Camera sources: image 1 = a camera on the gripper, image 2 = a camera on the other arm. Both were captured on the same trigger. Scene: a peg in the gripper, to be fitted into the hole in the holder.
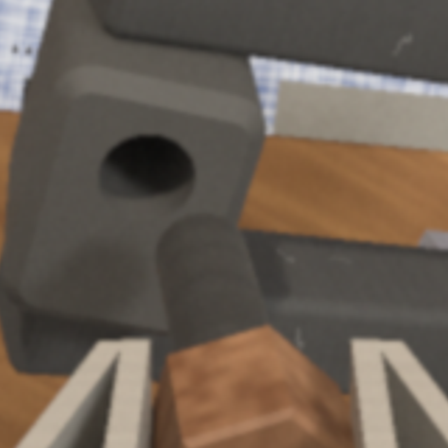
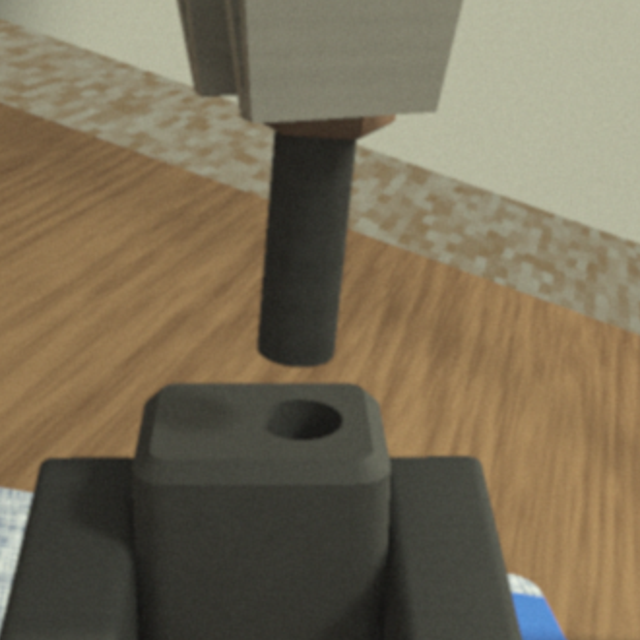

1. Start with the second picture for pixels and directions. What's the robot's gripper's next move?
Tilt the peg's rear end 4.1 deg left, pivoting on its leading end. Shift the peg 1 mm right and 5 mm away from the camera. Then guide it straight in.
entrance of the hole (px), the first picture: [147, 177]
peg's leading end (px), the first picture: [200, 254]
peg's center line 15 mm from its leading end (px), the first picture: [221, 339]
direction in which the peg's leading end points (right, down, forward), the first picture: [-0.14, -0.31, 0.94]
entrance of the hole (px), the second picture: [301, 419]
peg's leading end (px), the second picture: [295, 349]
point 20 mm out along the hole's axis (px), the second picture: [303, 254]
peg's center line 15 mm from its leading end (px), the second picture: [307, 218]
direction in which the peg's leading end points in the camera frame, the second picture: [-0.08, 0.94, 0.32]
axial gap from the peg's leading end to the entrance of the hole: 11 mm
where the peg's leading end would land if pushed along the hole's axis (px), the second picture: [294, 440]
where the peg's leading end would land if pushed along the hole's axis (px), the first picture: [192, 194]
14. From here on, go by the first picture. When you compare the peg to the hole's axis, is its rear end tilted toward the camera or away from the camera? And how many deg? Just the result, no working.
3.4 deg toward
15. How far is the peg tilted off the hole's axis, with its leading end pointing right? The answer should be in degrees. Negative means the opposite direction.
-2.5
